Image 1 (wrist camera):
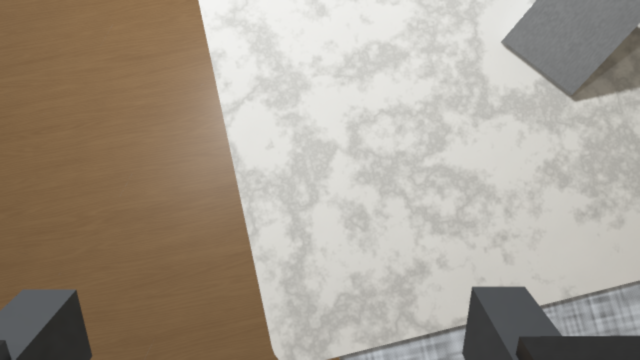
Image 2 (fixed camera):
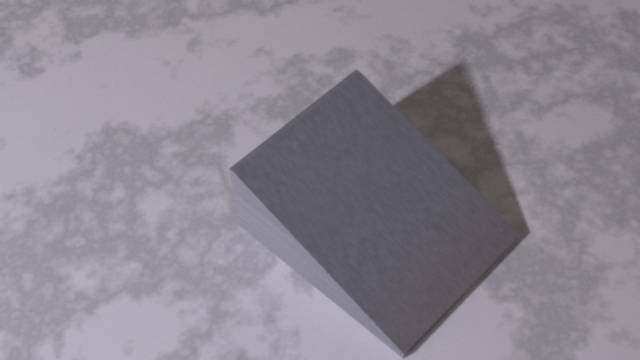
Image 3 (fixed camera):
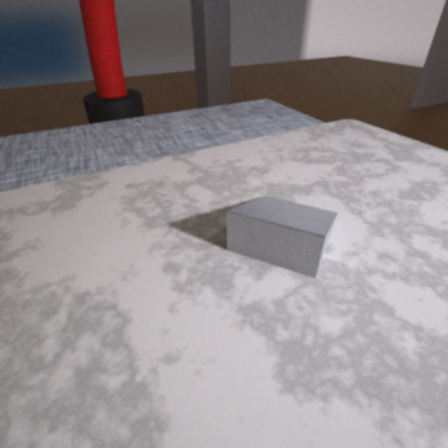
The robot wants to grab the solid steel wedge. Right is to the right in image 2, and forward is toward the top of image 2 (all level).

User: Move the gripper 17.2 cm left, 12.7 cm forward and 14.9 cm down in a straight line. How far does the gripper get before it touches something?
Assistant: About 25.2 cm
